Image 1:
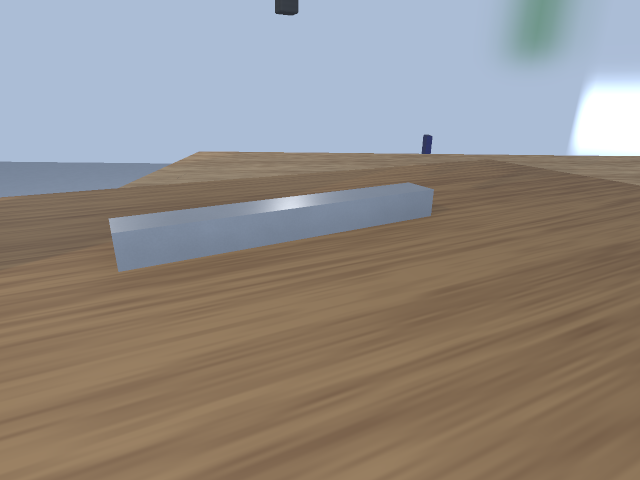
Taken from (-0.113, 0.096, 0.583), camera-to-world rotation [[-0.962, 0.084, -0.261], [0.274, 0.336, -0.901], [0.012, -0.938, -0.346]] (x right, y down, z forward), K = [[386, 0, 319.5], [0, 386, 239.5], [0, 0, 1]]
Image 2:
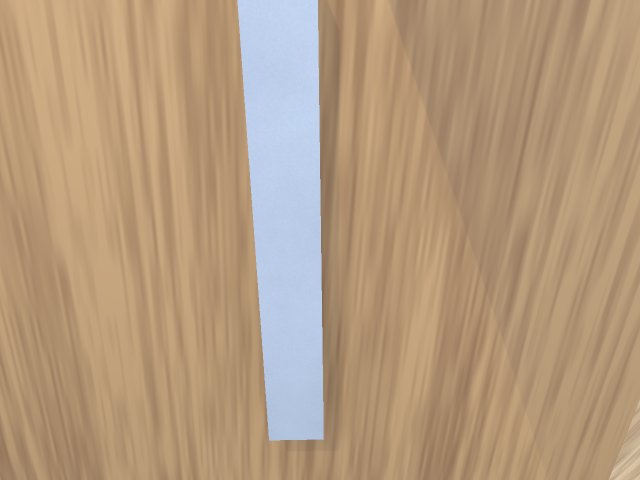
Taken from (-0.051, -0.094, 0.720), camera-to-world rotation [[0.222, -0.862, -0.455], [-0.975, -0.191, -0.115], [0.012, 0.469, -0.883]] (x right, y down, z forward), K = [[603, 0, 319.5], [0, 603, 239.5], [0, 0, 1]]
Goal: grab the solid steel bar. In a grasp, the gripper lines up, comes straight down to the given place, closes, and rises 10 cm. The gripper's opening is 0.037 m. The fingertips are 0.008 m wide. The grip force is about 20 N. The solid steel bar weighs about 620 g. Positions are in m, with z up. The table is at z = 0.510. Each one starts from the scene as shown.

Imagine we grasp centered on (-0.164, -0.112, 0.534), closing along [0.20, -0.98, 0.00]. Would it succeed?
No

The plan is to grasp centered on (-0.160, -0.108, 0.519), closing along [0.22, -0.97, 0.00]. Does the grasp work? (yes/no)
yes

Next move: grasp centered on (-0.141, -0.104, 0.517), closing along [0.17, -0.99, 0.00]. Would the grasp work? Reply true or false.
true

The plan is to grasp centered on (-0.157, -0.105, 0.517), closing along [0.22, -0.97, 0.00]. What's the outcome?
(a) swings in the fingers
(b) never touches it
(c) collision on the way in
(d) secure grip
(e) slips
d

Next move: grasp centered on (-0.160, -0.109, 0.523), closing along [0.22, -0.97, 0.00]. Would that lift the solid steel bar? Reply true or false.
true

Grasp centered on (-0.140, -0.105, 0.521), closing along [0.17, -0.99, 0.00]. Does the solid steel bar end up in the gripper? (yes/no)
yes
